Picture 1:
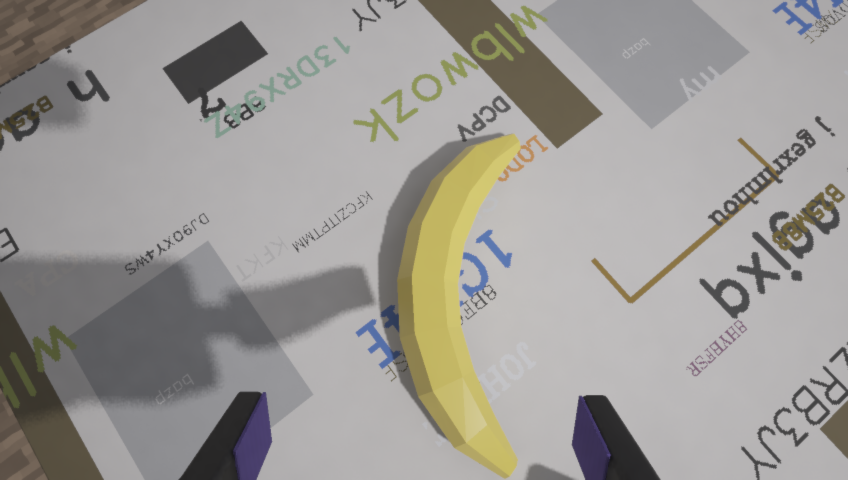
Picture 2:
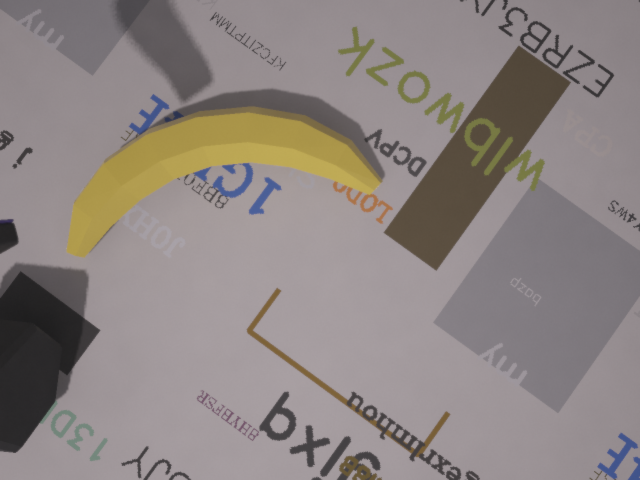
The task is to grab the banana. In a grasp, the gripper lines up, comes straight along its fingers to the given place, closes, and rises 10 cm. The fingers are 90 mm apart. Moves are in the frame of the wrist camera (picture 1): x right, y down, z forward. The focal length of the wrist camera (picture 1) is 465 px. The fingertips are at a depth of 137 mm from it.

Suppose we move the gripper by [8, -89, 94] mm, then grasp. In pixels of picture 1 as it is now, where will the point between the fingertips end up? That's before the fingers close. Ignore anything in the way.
[438, 167]

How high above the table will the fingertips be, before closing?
48 mm

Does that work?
No.

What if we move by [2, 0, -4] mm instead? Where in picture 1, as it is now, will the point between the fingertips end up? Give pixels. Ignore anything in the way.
[430, 424]

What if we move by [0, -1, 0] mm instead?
[422, 416]

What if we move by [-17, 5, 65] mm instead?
[383, 373]
